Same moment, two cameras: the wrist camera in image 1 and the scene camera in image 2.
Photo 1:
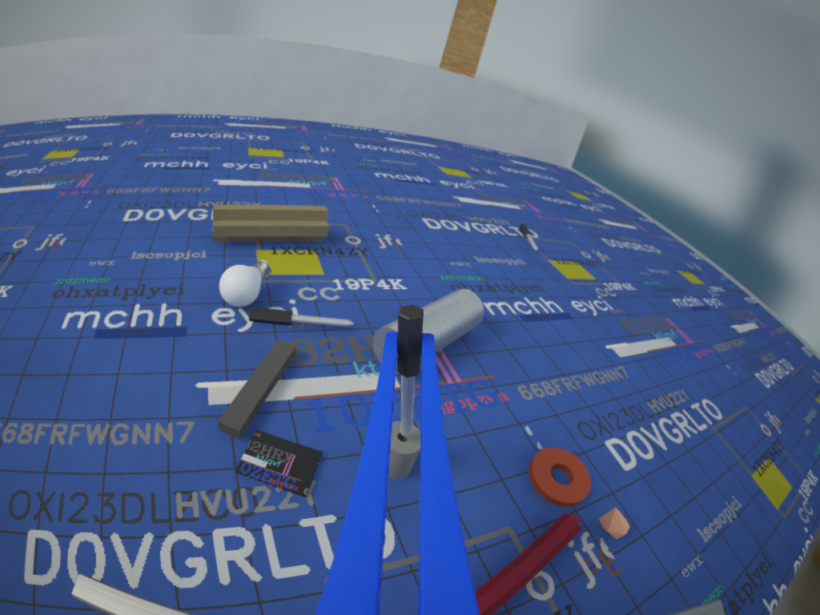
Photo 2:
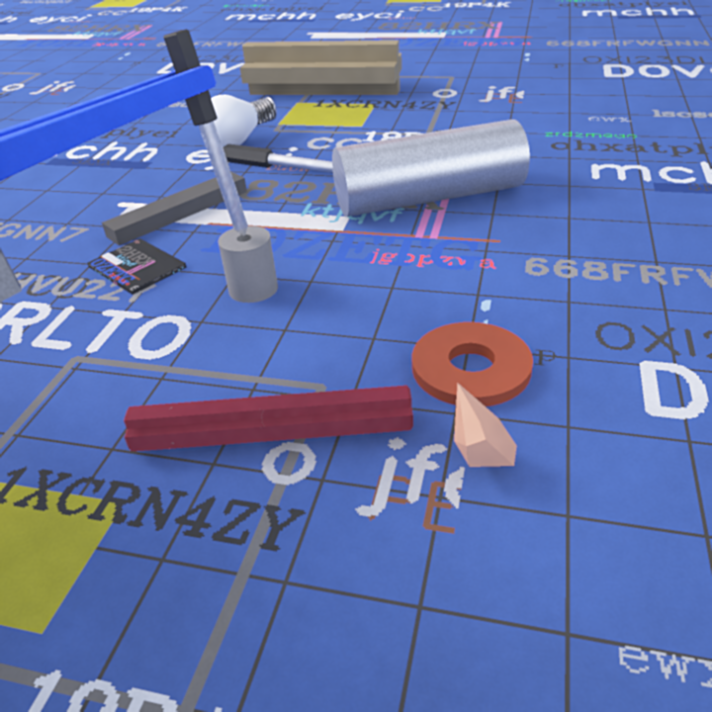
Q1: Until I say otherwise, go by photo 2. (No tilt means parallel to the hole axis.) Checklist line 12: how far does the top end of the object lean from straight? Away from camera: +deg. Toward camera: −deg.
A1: 9°

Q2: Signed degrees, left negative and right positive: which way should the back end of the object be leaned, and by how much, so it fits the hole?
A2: +8°

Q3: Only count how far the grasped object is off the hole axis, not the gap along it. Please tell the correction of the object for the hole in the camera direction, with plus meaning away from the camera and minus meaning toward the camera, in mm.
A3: +1.2 mm

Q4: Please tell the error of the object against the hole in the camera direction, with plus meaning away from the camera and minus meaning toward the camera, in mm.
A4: -1.2 mm

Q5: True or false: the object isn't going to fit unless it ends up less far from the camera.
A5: False
